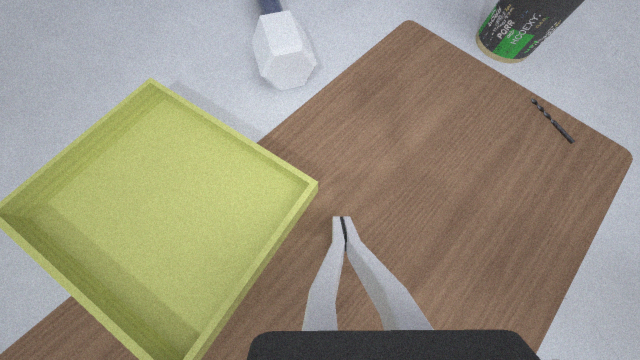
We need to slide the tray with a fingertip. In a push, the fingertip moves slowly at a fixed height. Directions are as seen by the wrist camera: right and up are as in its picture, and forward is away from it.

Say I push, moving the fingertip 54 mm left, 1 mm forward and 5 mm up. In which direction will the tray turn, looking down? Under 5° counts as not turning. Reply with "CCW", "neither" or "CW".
neither

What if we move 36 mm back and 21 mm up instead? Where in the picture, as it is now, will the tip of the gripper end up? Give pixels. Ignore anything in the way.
[347, 195]

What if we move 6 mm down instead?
[341, 234]
